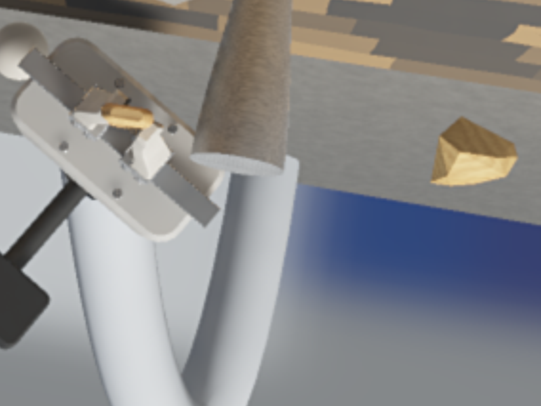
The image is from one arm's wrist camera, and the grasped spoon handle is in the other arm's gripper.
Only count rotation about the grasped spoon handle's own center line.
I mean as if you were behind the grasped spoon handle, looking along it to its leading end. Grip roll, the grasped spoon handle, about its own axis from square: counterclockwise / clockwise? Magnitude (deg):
Clockwise, 32°
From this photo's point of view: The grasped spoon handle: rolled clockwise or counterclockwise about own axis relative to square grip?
Counterclockwise
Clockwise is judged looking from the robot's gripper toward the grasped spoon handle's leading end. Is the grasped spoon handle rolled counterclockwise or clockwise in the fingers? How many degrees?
Clockwise, 32°
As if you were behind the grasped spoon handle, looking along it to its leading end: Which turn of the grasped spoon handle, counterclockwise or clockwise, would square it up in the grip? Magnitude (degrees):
Counterclockwise, 32°
